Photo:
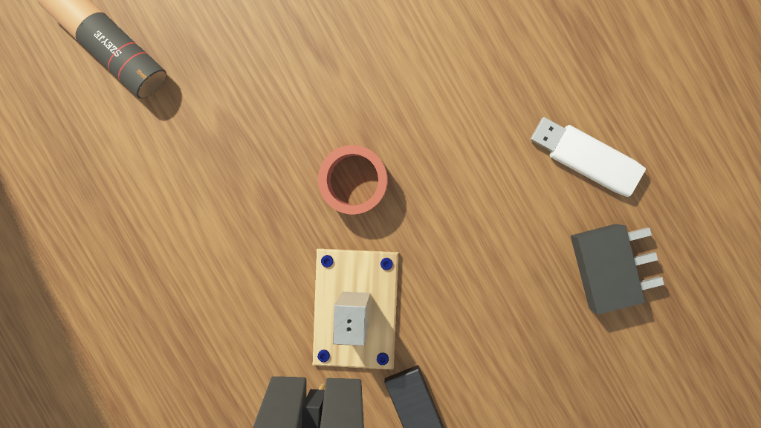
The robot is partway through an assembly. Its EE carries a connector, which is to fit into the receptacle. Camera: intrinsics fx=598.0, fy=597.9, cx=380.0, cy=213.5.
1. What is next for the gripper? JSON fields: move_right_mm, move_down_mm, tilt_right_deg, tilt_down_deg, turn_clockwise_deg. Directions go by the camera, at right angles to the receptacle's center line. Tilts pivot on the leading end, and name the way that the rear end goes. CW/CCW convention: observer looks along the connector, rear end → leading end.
{"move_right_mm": 0.1, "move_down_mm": -0.2, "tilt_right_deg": 0, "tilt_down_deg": 0, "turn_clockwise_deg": 0}
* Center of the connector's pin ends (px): (322, 392)
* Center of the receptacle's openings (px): (349, 325)
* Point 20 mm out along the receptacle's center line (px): (344, 337)
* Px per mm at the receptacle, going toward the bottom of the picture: 2.3
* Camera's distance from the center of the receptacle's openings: 26.1 cm
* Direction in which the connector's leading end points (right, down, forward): [0.04, -0.04, 1.00]
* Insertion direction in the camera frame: [0.04, -0.04, 1.00]
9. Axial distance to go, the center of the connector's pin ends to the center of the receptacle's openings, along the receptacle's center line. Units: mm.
Unclear from nearly end-on: roughly 65 to 92 mm. A side view would help.
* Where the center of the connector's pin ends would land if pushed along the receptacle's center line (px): (348, 326)
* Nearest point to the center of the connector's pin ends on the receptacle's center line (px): (323, 391)
